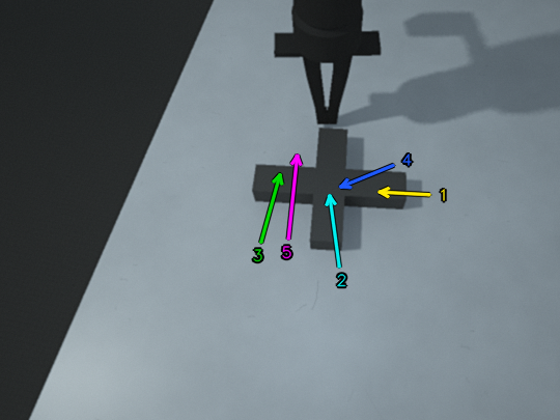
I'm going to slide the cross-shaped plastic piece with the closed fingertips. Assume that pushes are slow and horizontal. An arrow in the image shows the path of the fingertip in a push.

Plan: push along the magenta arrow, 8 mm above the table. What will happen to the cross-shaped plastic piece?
It slides, and turns clockwise by about 40° (seen from above).
